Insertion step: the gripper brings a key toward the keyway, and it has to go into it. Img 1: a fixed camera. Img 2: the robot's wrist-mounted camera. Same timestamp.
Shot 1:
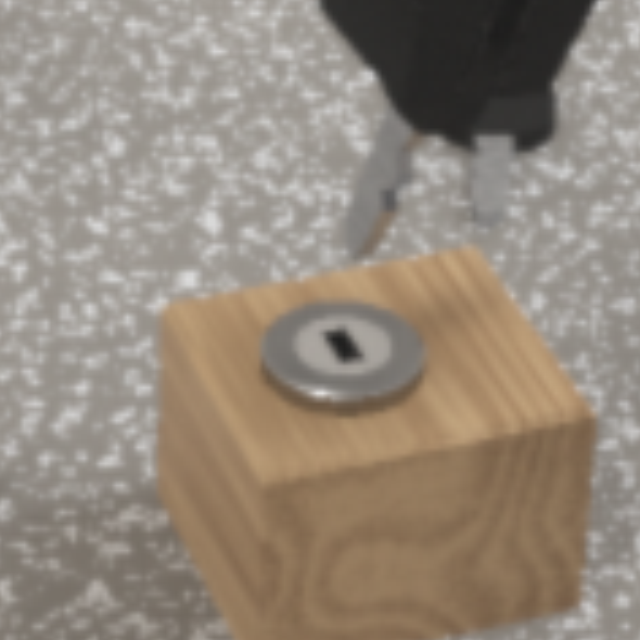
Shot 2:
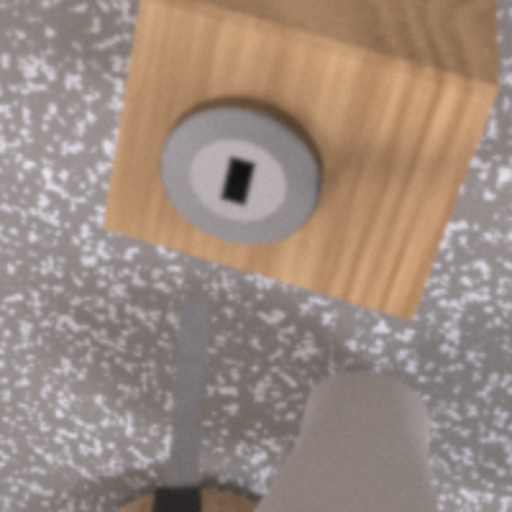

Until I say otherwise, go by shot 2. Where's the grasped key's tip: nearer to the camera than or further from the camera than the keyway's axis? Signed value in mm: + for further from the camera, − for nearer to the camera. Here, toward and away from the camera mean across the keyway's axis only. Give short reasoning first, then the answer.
Shot 2: tip at (197, 297), keyway at (237, 181)
Shot 1: tip at (358, 253), keyway at (343, 346)
Let g be the gap along the axis, d the offset away from shot 2's camera, and s the offset to the right in shot 2
s ≈ 0.4 mm
In shot 2 it looks 13.2 mm out along the axis: 0.65 g + 0.76 d = 13.2
In shot 1 it looks 11.5 mm out along the axis: 0.81 g - 0.56 d + 0.17 s = 11.5
Solving: g = 16.4 mm, d = 3.3 mm
Answer: +3.3

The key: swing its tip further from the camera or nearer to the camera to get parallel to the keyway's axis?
Further

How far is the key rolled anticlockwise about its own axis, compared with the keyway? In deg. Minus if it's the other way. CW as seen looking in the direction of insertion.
+10

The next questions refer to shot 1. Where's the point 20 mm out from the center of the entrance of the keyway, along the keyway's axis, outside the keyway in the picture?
(349, 215)

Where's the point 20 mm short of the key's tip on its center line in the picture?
(407, 126)

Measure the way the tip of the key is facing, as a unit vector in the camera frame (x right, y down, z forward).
[-0.29, 0.83, 0.48]

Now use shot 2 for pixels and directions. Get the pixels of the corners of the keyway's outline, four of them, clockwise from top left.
(230, 155), (256, 162), (245, 206), (220, 198)

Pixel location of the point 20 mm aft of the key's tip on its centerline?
(183, 483)

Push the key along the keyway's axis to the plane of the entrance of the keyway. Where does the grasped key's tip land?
(233, 201)

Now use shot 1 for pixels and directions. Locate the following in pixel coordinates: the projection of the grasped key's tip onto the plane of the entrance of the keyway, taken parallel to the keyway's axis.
(353, 360)
